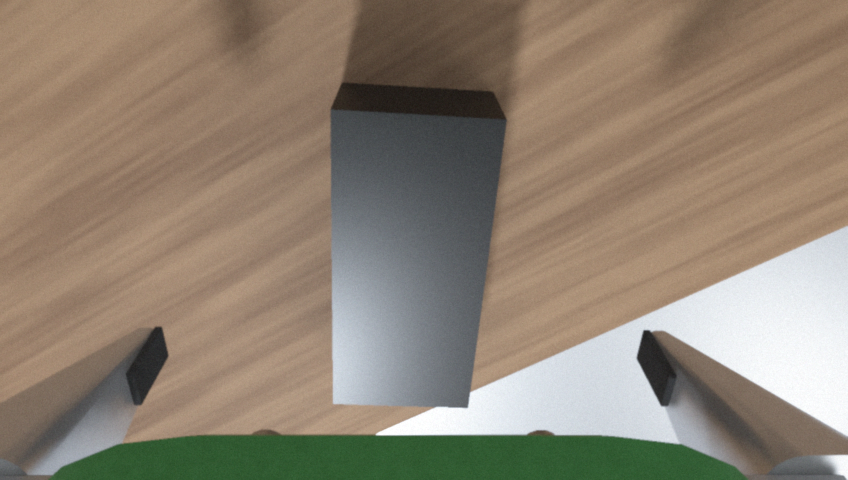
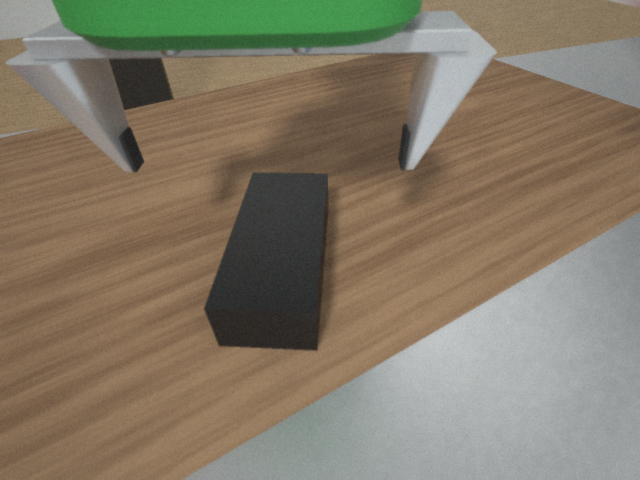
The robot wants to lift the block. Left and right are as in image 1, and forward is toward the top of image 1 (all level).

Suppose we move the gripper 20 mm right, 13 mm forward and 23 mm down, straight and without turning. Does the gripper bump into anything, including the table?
No
